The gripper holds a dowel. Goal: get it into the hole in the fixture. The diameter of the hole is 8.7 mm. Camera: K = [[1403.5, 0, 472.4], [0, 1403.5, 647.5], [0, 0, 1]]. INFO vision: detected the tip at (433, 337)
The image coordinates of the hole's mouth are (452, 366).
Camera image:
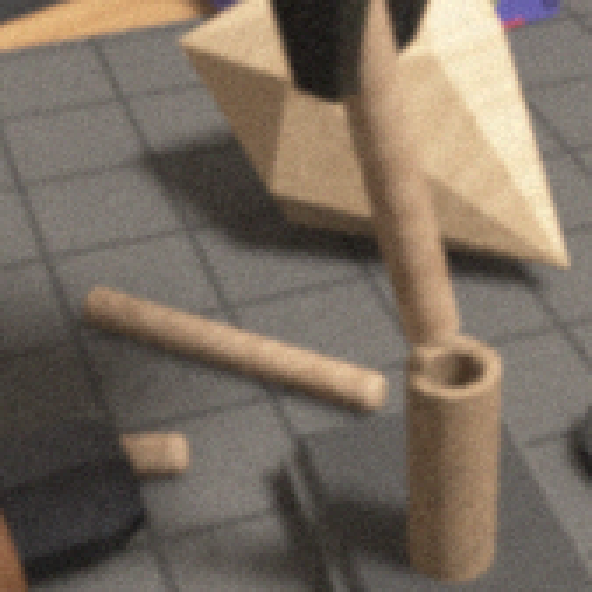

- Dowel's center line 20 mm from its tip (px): (401, 207)
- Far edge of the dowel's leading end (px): (434, 326)
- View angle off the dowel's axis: 55°
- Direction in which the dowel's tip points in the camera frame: [0.19, 0.65, 0.73]
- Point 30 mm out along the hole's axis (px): (454, 172)
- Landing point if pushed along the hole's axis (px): (434, 373)
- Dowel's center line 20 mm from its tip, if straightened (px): (433, 206)

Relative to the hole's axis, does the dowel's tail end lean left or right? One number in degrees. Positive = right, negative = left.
-12

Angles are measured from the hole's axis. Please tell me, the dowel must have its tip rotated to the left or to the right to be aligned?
To the left.
